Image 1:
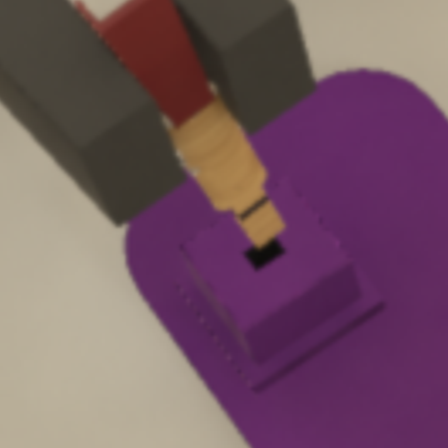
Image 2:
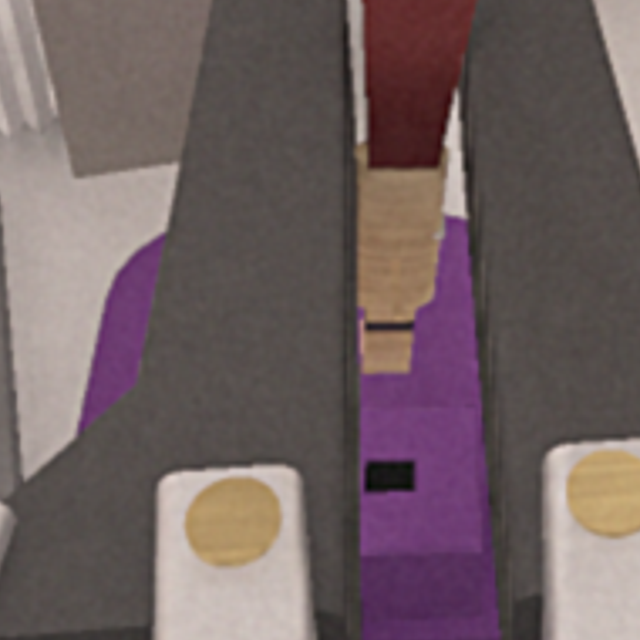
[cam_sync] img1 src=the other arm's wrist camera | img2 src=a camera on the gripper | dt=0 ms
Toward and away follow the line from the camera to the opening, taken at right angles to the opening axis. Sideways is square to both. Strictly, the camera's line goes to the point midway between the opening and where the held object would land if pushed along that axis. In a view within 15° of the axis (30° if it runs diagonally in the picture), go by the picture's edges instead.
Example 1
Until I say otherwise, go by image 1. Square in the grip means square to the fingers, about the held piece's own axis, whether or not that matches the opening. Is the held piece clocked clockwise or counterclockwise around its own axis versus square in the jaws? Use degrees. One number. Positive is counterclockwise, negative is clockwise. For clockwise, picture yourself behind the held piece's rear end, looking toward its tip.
0
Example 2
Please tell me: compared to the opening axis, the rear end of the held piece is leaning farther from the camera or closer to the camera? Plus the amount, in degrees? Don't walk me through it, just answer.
farther, 4 deg
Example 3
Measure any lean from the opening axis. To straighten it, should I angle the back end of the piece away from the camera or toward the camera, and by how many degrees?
Toward the camera, 4 degrees
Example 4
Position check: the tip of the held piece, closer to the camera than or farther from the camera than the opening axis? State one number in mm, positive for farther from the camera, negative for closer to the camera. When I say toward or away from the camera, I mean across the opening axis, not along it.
-3.5
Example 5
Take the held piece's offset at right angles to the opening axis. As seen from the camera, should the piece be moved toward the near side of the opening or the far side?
far
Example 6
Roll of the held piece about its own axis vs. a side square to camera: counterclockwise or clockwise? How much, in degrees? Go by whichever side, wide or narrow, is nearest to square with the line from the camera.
Can't tell exactly from this view: probably between 4 deg clockwise and 24 deg counterclockwise. A closer look or another angle would help.
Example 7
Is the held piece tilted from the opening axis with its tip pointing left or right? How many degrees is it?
right, 7 deg
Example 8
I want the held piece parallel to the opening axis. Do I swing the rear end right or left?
right
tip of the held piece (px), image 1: (265, 230)
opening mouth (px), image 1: (264, 252)
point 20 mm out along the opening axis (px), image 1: (237, 177)
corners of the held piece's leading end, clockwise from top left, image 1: (245, 233), (272, 212), (285, 227), (258, 248)
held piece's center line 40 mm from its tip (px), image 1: (151, 46)
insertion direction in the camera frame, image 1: [0.03, 0.44, 0.90]
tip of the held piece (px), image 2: (384, 359)
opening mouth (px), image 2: (389, 476)
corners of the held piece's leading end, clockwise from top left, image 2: (361, 345), (407, 345), (408, 373), (361, 374)
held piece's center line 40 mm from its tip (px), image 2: (411, 46)
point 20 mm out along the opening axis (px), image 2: (380, 333)
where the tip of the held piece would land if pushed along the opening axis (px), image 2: (390, 441)
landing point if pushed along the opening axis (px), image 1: (281, 272)
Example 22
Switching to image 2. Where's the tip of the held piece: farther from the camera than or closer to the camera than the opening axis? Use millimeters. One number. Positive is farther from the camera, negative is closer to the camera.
3.6
